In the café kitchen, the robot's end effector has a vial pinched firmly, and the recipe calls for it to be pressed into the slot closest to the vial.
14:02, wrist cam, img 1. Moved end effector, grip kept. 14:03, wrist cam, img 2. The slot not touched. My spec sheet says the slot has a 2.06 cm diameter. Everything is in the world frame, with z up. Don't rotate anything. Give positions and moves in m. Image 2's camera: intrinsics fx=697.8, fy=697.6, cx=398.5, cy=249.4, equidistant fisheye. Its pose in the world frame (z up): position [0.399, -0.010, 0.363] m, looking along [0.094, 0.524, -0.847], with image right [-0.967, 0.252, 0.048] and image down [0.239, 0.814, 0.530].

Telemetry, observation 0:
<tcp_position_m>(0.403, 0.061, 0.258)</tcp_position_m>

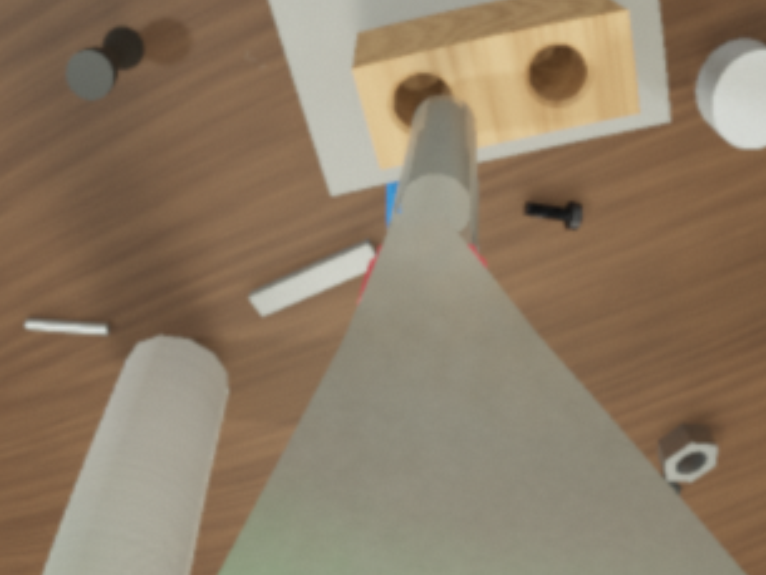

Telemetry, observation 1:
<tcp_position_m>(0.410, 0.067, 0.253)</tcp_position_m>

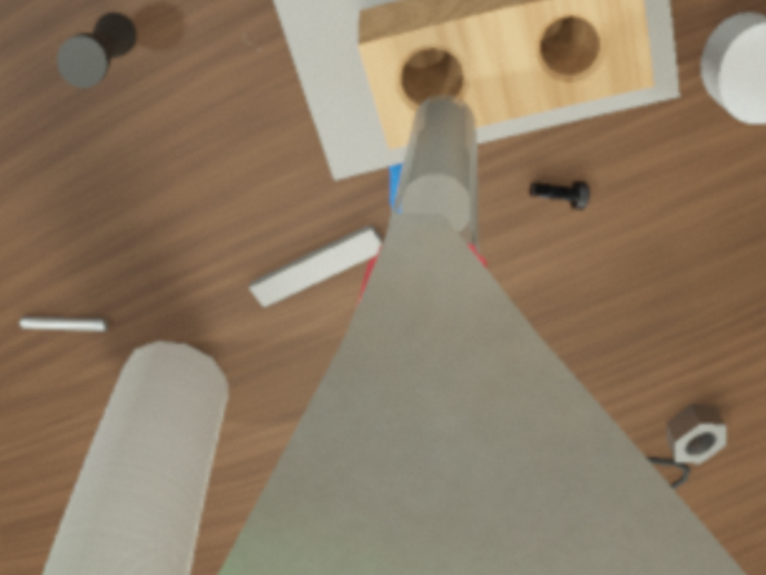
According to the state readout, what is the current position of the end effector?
(0.410, 0.067, 0.253)
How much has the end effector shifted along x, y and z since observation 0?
(0.007, 0.006, -0.005)
